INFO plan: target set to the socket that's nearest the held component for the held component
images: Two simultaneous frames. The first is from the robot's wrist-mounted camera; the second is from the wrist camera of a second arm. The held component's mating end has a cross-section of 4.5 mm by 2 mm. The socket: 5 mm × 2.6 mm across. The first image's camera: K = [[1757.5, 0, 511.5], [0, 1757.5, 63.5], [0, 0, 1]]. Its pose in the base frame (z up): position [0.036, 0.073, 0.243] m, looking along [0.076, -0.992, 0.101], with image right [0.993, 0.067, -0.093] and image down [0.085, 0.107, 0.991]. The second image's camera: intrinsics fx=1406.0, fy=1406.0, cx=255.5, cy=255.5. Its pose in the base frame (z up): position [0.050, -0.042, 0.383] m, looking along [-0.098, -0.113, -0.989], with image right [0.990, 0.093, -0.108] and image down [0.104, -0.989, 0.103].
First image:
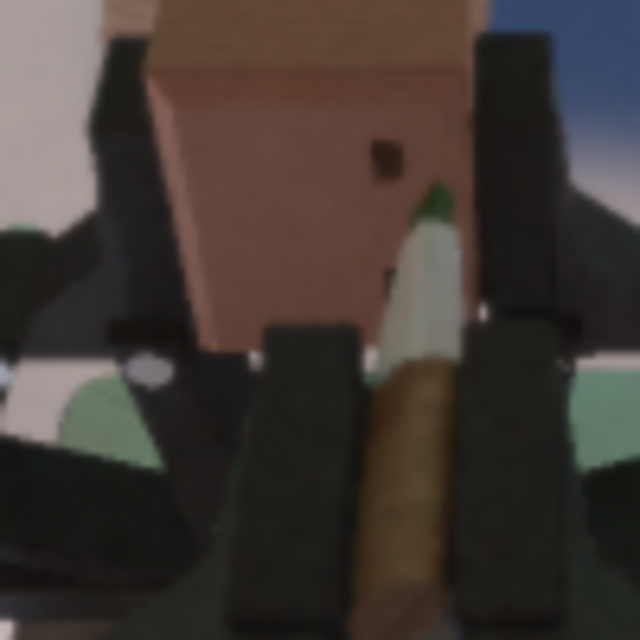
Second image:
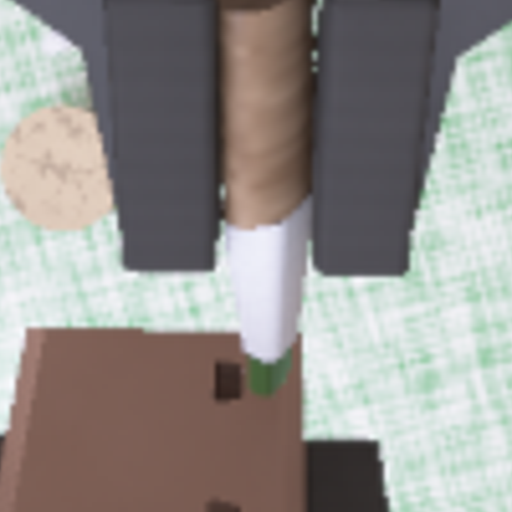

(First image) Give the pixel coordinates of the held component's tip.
(434, 194)
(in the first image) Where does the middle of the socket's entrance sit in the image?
(388, 161)
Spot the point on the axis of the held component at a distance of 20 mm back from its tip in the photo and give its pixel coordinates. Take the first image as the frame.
(416, 392)
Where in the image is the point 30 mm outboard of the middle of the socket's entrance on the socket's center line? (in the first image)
(365, 477)
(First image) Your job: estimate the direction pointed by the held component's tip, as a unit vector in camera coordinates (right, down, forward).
[0.03, -0.64, 0.77]
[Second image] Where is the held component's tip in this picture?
(271, 385)
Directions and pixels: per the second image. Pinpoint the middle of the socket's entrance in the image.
(229, 381)
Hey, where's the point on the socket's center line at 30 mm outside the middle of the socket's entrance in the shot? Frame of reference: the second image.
(229, 91)
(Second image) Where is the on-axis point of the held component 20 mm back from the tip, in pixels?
(269, 196)
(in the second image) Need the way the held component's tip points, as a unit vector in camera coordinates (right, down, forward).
[0.02, 0.76, 0.65]
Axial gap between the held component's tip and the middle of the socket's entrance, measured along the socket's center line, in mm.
1.7 mm
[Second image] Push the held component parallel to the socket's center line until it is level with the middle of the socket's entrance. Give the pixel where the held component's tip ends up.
(271, 399)
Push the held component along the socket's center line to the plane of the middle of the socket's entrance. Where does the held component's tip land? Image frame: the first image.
(435, 179)
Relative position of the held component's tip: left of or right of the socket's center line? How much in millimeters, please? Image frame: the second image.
3.6 mm right
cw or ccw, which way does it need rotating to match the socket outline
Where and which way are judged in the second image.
ccw
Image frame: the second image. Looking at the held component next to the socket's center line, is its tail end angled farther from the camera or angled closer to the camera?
Farther
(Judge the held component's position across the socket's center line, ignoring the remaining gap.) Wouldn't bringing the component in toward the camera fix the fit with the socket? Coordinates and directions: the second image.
No
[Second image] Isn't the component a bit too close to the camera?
Yes
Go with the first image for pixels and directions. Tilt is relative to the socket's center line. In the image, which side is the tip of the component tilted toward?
Right
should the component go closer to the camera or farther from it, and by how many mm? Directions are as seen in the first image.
closer to the camera, 1.7 mm
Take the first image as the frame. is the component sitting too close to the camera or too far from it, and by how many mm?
too far from the camera, 1.7 mm
